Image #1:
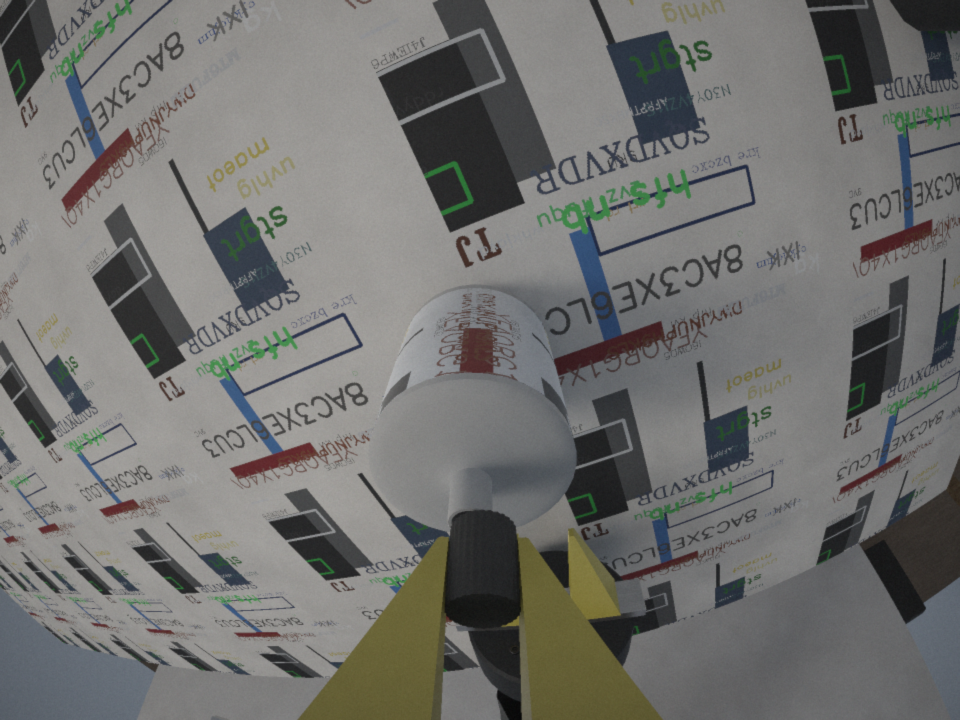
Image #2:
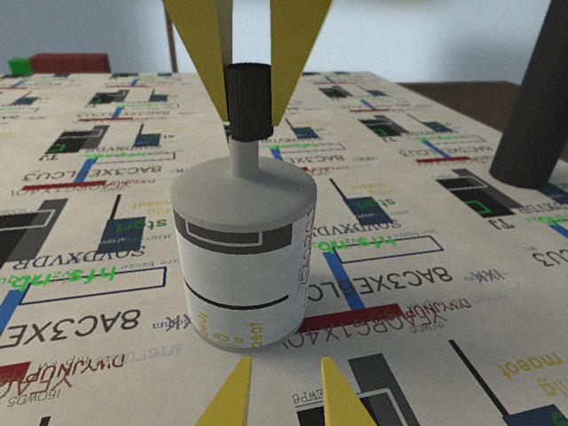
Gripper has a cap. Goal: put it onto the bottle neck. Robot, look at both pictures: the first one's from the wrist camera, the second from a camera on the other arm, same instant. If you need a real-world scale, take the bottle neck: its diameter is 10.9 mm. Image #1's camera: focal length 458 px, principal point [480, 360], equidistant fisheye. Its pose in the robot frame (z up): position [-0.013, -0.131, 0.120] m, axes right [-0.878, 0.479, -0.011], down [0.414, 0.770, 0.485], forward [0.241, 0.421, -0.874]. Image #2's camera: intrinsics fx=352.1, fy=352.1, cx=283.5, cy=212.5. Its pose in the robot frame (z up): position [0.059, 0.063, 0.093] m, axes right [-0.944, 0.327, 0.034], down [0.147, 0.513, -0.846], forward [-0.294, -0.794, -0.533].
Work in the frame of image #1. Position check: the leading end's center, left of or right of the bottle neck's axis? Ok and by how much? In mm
Right, 3.2 mm

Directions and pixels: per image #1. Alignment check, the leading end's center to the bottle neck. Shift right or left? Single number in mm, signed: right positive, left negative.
-3.2
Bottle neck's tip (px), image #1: [469, 523]
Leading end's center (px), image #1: [483, 531]
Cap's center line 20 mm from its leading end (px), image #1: [482, 602]
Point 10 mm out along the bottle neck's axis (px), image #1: [468, 555]
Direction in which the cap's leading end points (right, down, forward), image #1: [0.01, -0.49, 0.87]
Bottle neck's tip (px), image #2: [243, 137]
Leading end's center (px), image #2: [251, 132]
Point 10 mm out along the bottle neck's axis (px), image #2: [242, 109]
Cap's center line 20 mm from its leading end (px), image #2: [250, 74]
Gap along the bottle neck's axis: 2.1 mm
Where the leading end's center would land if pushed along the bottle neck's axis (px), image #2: [251, 138]
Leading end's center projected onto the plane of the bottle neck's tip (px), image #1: [483, 524]

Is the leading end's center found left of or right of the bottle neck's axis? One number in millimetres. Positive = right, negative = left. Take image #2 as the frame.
+3.0

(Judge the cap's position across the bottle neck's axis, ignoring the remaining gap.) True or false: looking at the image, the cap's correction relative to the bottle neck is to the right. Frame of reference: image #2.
False
